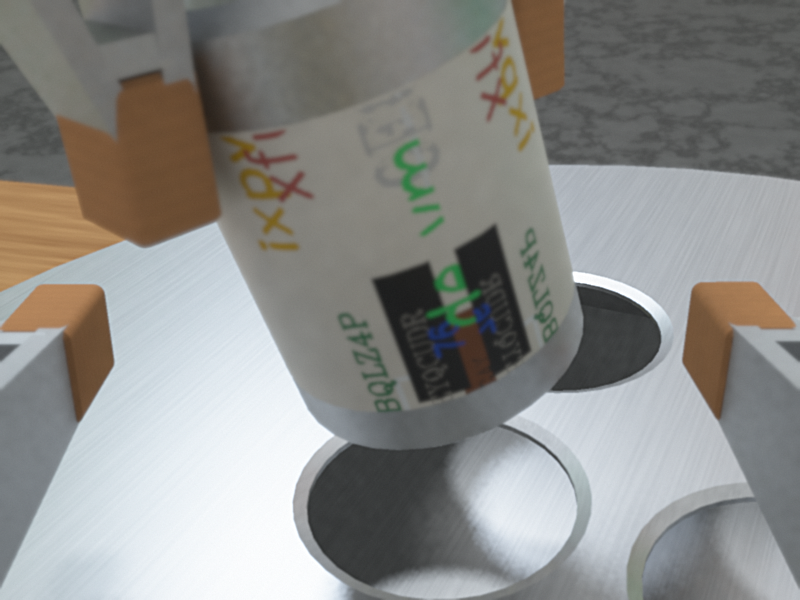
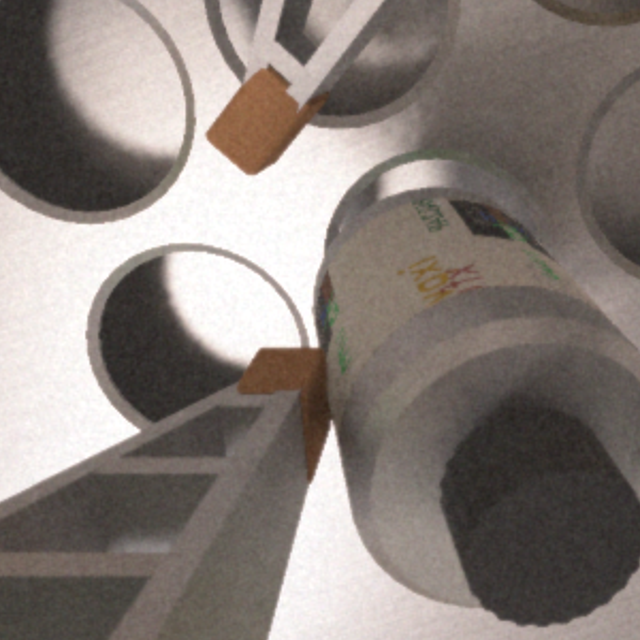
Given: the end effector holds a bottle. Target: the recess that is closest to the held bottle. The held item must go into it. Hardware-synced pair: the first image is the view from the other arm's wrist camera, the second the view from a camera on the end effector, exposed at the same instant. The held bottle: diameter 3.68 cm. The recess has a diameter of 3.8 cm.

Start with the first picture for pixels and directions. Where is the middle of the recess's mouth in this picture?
(440, 490)
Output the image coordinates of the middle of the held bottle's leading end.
(441, 353)
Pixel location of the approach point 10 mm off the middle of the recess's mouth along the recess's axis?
(437, 433)
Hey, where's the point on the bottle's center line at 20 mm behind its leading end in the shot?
(396, 224)
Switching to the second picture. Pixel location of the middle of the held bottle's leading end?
(429, 298)
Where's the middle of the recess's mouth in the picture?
(438, 266)
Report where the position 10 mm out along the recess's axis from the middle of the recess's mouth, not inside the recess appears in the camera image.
(435, 281)
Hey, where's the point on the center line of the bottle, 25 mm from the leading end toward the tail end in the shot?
(465, 367)
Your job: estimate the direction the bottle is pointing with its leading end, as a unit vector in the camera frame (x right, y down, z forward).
[-0.24, -0.43, 0.87]
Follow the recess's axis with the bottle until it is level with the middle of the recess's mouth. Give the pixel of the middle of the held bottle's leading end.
(437, 260)
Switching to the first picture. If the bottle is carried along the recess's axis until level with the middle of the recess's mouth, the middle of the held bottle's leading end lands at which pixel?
(447, 493)
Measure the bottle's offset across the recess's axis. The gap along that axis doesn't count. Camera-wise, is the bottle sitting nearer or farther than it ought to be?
nearer
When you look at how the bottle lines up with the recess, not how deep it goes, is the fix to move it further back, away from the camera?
Yes
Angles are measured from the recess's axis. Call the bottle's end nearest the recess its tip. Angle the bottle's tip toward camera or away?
toward
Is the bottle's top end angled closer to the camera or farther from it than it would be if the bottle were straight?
It's angled closer to the camera.
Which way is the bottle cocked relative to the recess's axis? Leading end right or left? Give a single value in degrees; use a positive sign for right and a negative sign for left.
14
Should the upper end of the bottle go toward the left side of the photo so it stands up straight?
No
